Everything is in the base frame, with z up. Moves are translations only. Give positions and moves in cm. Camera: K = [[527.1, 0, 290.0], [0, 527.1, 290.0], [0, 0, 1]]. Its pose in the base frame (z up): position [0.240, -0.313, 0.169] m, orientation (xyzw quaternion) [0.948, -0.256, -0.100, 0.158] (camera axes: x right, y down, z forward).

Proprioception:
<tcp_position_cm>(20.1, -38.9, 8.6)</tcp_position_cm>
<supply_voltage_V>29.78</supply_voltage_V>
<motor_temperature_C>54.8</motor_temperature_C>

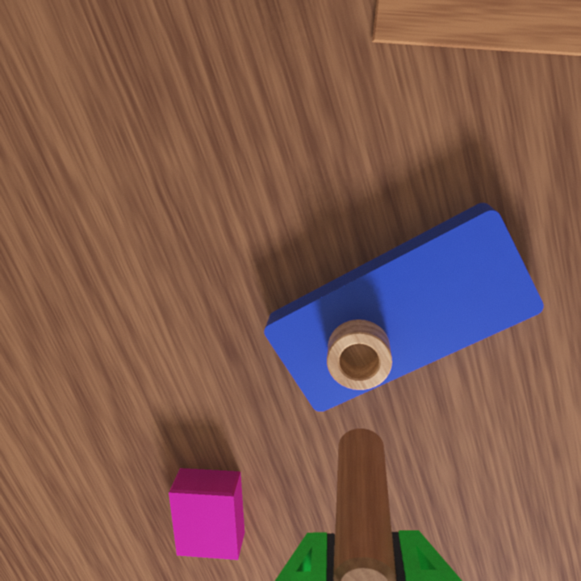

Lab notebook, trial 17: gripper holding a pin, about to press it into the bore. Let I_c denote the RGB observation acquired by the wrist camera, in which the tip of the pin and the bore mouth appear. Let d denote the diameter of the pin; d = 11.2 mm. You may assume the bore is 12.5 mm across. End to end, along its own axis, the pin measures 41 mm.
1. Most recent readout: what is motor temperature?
54.8 C
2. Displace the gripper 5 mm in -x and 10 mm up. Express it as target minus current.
(-0.5, 0.0, 1.0)
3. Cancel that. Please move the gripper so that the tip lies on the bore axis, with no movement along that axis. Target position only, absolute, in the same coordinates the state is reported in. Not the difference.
(20.3, -38.6, 8.6)
